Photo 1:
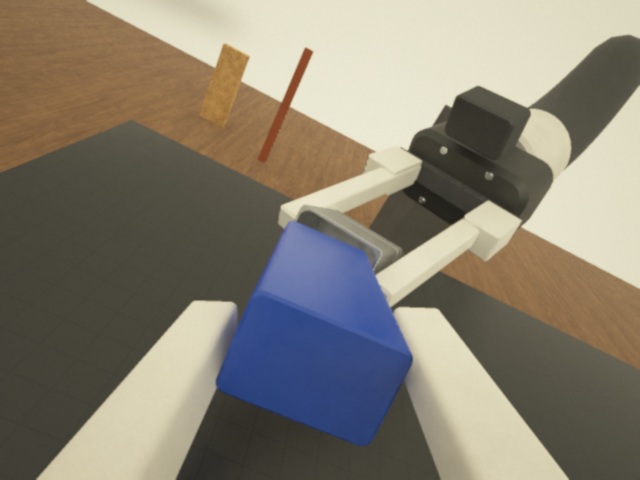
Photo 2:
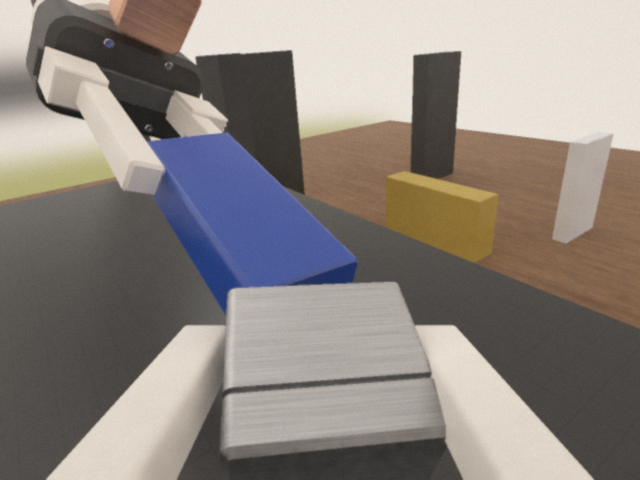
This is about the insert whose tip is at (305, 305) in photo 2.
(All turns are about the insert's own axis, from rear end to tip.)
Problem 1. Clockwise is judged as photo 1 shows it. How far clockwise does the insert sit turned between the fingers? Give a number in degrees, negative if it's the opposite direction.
21.8

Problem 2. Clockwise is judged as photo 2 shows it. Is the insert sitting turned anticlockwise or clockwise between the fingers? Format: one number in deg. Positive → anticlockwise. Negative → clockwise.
21.8

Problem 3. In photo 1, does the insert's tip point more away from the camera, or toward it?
Away
